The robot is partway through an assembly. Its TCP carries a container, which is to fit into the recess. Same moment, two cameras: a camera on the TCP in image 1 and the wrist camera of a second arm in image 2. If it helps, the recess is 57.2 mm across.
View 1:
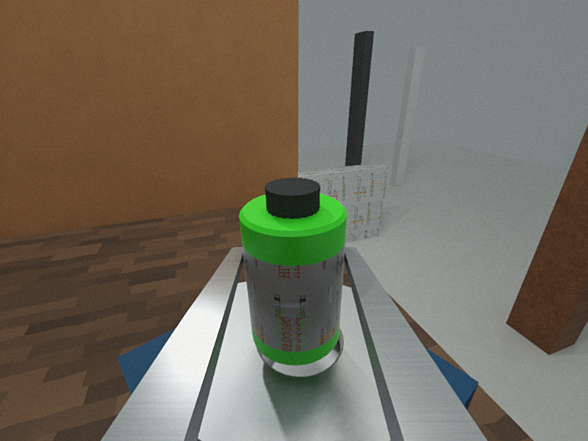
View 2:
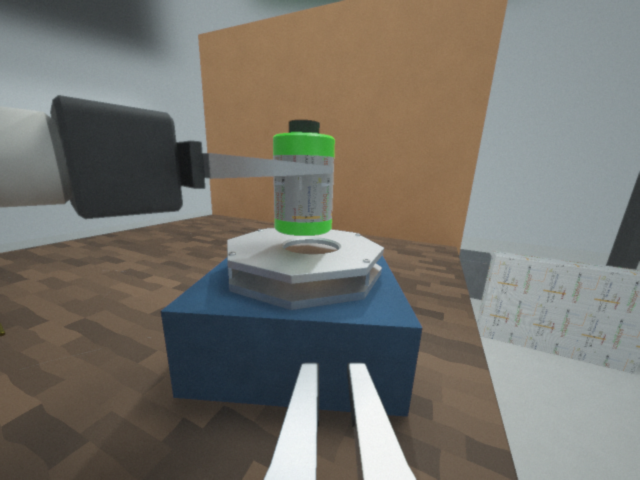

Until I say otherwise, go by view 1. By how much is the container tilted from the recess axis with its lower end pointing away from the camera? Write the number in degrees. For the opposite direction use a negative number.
0
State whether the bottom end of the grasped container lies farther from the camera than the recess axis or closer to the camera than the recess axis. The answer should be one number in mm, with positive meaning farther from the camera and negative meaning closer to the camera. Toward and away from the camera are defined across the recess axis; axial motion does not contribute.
-9.3
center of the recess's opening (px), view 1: (299, 337)
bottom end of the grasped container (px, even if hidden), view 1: (295, 330)
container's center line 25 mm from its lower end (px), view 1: (294, 299)
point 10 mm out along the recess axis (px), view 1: (299, 326)
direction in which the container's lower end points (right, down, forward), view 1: [0.02, 0.90, 0.43]
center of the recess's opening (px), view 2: (311, 244)
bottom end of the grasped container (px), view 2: (303, 229)
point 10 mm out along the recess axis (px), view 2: (311, 235)
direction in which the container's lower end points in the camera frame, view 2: [-0.03, 0.97, 0.26]
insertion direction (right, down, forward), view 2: [-0.03, 0.96, 0.27]
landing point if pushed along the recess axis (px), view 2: (302, 245)
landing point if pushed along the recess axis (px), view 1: (295, 348)
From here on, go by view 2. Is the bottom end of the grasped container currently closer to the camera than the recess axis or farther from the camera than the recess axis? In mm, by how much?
4.3 mm closer
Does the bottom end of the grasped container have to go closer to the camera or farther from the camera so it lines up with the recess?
farther
